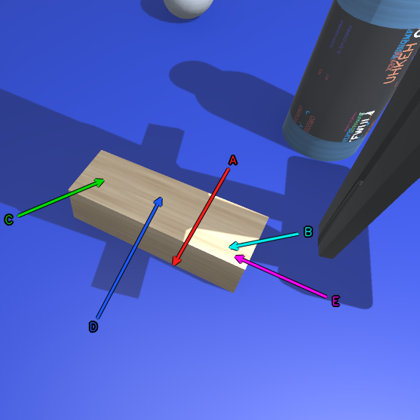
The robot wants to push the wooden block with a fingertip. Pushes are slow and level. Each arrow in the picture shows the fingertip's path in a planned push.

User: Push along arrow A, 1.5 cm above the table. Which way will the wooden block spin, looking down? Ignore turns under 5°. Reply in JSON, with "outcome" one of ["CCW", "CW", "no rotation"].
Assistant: {"outcome": "CW"}
